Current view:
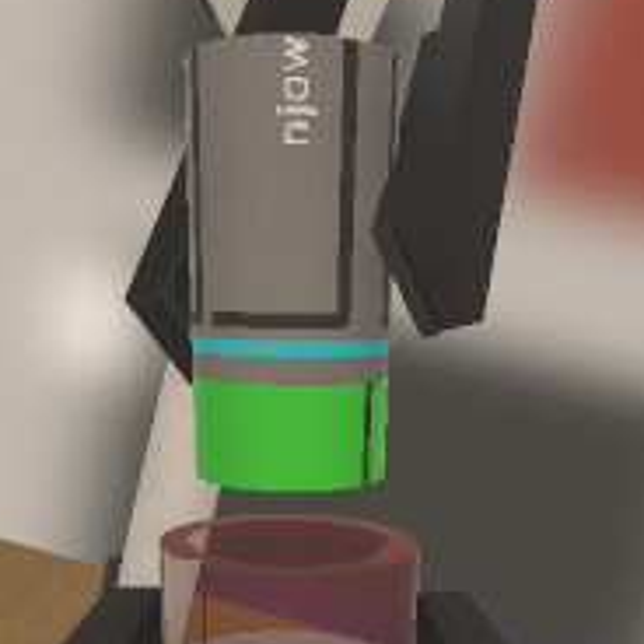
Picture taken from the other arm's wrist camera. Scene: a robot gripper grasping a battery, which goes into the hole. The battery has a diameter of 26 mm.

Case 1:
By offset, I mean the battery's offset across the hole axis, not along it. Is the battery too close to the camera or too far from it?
Too close

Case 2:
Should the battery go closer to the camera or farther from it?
Farther
